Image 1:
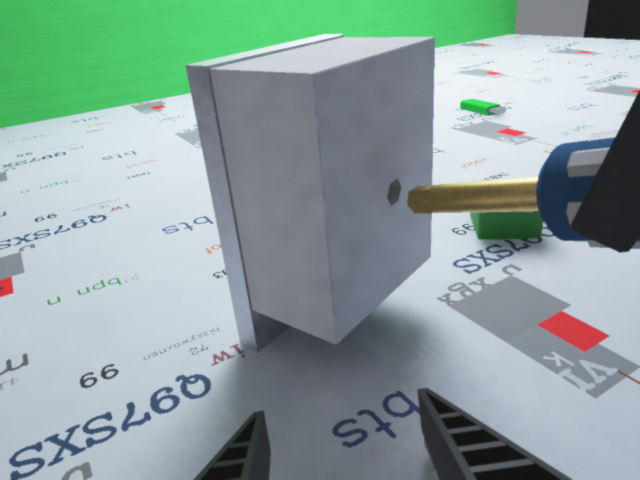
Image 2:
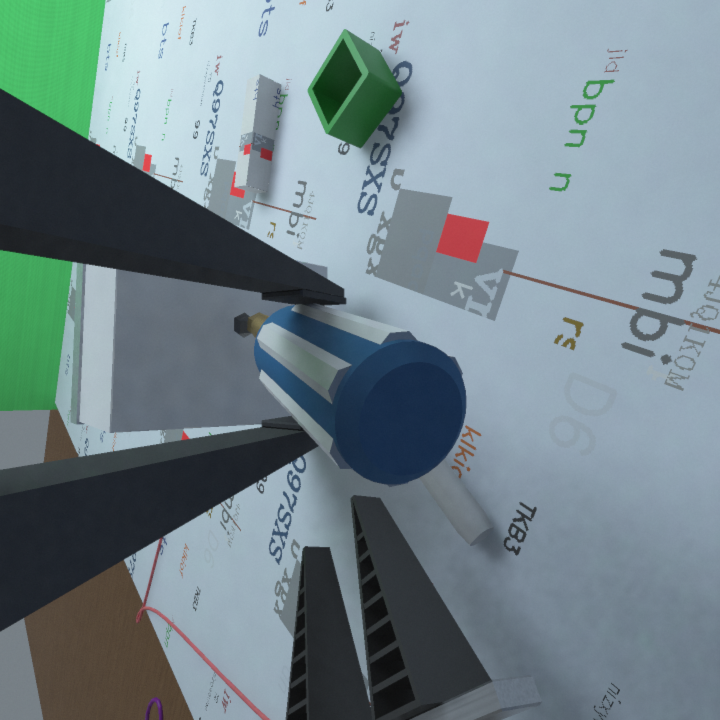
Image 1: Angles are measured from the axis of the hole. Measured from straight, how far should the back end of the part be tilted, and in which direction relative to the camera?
18.6°, away from the camera

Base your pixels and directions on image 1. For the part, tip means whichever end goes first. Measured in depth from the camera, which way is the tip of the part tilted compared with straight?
Away from the camera

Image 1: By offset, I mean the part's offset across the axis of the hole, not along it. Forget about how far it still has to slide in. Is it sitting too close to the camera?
No

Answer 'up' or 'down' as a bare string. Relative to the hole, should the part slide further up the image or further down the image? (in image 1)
up

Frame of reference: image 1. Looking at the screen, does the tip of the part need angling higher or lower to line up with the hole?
Higher

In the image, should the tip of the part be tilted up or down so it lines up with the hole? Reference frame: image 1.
up
